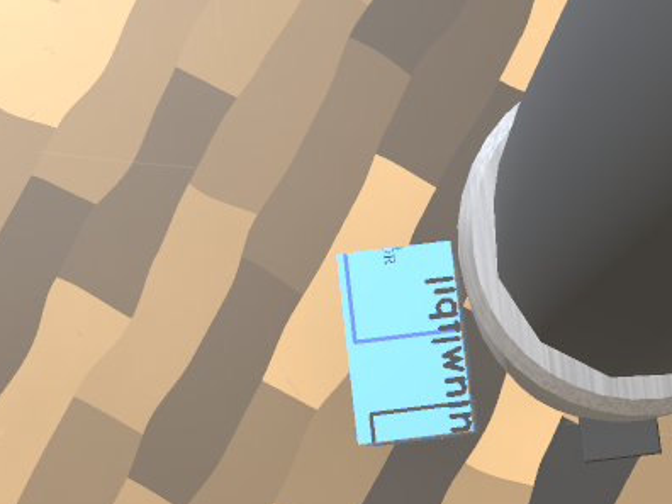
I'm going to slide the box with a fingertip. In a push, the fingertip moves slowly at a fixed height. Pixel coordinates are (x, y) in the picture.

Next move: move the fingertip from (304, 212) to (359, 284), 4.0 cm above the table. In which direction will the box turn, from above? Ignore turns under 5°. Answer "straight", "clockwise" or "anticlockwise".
straight
